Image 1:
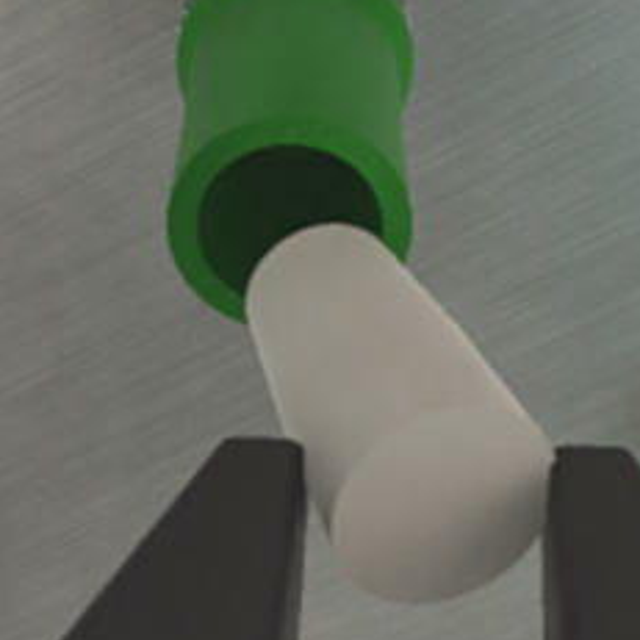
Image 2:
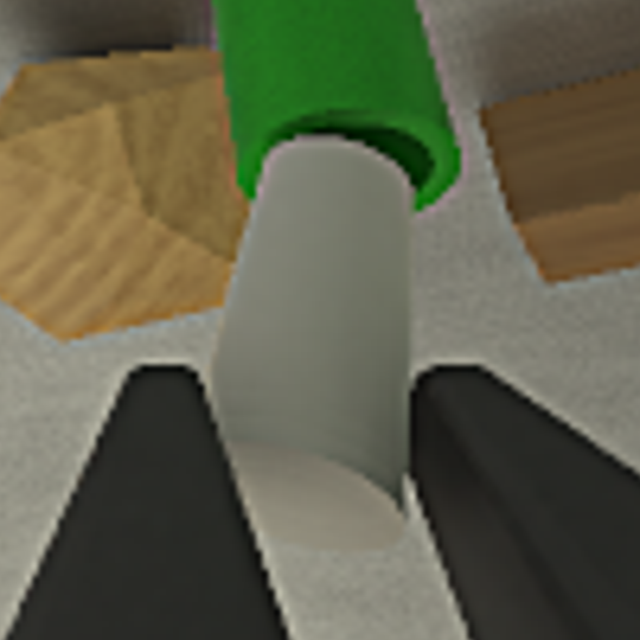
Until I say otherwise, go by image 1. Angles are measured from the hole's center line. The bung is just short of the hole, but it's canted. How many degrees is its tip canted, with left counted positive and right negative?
+16°
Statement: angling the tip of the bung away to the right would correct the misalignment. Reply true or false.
true
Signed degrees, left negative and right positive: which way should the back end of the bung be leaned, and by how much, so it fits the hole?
-16°
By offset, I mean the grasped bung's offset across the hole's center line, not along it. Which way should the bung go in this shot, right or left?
It should go left.
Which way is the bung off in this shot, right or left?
It's off to the right.
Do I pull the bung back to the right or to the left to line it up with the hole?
left
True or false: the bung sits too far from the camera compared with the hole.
True
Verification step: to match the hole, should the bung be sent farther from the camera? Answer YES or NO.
NO
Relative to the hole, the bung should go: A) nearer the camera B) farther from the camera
A
